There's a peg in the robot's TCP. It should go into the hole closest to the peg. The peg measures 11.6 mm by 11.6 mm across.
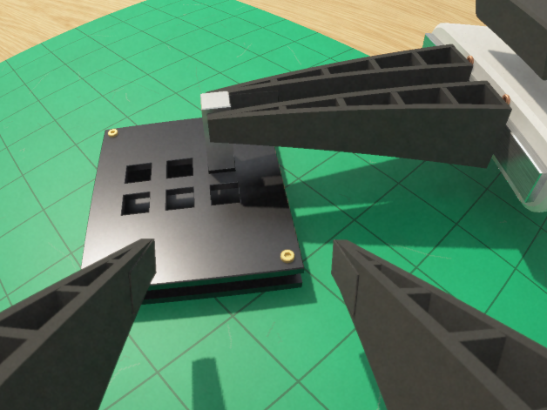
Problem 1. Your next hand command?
It's lined up and straight, so slide it straight in.
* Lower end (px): (220, 161)
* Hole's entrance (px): (221, 163)
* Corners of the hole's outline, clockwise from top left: (207, 156), (233, 153), (236, 170), (208, 173)
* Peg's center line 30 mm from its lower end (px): (215, 107)
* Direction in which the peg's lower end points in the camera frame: [0.03, 0.63, 0.77]
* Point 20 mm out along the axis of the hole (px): (218, 128)
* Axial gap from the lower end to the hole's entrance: 1 mm
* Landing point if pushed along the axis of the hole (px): (221, 163)
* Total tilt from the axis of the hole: 0.2°
